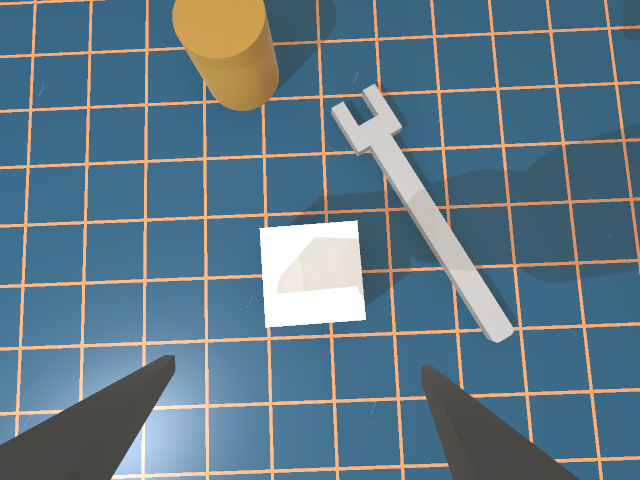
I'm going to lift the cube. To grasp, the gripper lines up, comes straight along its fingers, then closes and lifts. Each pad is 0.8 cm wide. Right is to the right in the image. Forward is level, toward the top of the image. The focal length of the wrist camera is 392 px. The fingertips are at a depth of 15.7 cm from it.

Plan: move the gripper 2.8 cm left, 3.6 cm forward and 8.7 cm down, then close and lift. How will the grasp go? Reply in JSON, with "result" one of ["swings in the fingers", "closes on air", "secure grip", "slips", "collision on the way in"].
{"result": "collision on the way in"}

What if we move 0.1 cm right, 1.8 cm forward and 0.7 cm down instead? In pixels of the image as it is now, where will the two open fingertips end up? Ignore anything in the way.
(184, 315) and (417, 324)

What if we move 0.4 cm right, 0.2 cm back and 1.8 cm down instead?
(200, 359) and (421, 368)
